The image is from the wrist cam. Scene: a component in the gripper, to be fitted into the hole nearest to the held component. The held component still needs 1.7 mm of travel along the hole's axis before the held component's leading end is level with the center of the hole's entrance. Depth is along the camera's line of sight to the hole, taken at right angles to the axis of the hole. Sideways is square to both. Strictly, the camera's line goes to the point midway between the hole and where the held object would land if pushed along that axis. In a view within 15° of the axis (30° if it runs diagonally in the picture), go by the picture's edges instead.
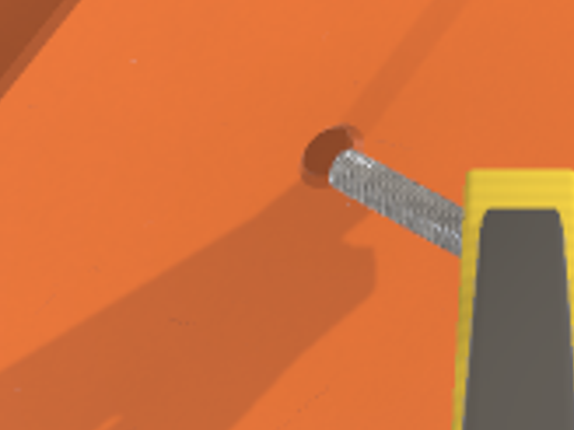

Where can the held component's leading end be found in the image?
(343, 168)

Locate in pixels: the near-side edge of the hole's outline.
(318, 142)

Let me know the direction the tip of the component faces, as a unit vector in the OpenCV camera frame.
[-0.78, -0.32, 0.54]

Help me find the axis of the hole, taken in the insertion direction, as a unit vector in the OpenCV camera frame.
[-0.58, -0.43, 0.69]

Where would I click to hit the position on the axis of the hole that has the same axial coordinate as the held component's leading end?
(342, 166)

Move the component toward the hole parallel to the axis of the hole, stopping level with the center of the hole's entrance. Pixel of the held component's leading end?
(334, 158)

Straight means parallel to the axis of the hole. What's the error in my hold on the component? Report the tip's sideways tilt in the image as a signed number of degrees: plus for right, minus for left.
-14°

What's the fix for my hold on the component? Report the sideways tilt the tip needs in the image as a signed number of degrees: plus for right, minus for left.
14°

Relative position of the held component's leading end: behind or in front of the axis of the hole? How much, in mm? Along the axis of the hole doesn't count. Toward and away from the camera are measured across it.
Behind, 0.3 mm

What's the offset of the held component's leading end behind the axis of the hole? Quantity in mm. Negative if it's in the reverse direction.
0.3
